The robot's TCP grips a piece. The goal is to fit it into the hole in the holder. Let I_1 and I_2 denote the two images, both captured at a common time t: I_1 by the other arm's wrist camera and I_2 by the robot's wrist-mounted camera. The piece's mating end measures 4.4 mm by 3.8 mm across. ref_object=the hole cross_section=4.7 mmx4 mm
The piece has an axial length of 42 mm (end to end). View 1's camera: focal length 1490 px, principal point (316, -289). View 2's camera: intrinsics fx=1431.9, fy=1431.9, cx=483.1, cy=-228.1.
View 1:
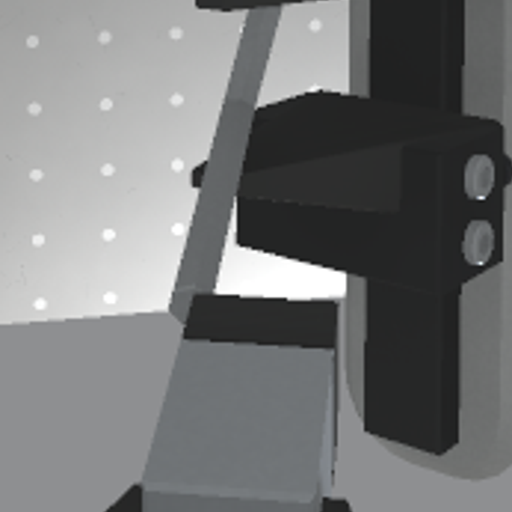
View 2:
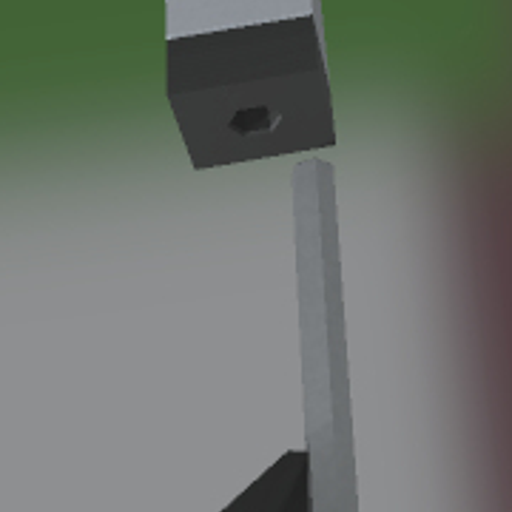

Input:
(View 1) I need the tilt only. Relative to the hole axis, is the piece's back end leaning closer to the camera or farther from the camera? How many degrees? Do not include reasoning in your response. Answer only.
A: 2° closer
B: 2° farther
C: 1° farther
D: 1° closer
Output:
B
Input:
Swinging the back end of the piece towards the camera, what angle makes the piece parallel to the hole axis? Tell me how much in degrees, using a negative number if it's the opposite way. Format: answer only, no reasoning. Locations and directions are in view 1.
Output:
2
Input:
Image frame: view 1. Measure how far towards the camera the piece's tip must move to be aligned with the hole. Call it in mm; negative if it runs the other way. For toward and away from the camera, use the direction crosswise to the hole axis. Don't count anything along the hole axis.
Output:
-2.8
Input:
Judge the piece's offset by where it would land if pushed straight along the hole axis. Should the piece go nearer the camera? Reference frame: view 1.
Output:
No
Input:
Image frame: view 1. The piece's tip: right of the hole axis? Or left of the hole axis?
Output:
Left
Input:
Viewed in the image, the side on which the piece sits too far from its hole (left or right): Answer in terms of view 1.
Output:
Left
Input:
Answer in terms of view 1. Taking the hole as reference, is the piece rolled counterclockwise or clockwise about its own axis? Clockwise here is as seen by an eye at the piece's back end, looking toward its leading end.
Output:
Counterclockwise
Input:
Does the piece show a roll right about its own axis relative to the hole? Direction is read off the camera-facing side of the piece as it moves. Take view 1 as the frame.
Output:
Yes
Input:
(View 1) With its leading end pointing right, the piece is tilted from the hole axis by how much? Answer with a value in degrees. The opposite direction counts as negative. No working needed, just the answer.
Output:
1
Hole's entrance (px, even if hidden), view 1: (266, 365)
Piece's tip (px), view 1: (189, 306)
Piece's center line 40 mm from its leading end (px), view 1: (238, 108)
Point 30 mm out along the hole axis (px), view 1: (299, 188)
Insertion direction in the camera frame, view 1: [-0.09, 0.23, -0.97]
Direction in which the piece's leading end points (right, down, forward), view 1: [-0.06, 0.20, -0.98]
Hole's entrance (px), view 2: (254, 121)
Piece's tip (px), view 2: (312, 168)
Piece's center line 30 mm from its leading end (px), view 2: (332, 489)
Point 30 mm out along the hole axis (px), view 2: (274, 440)
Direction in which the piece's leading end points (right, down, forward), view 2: [-0.14, -0.71, 0.69]
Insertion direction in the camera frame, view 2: [-0.17, -0.68, 0.71]
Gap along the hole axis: 1.6 mm
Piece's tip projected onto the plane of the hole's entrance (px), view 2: (311, 153)
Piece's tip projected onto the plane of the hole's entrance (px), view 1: (186, 317)
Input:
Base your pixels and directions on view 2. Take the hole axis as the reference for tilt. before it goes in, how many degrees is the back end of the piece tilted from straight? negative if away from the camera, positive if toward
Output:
-2°
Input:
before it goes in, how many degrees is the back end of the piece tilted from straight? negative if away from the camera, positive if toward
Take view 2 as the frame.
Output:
-2°
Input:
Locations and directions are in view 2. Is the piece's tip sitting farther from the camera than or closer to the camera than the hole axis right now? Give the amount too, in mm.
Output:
Farther, 6.8 mm
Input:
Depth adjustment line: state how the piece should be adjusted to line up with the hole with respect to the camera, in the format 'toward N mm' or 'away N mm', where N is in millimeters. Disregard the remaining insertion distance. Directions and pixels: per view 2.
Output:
toward 6.8 mm
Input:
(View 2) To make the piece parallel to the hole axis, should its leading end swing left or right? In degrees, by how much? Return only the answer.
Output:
Left, 2°
